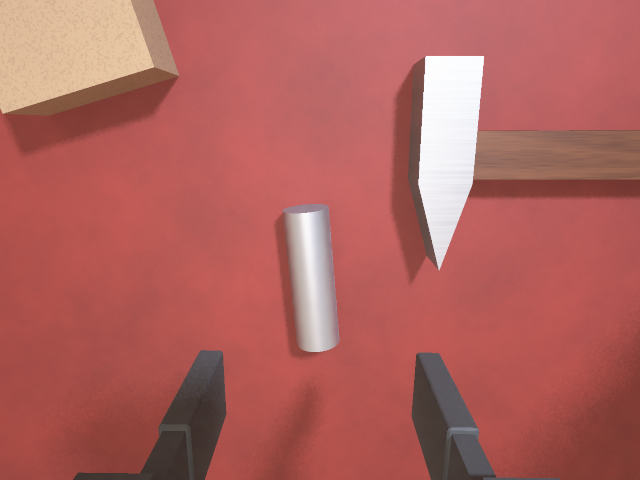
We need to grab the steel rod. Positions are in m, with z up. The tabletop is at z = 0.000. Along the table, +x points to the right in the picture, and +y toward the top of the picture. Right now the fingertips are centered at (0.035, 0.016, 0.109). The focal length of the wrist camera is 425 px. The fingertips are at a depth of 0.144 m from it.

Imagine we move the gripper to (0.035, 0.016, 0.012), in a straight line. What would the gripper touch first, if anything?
Nothing
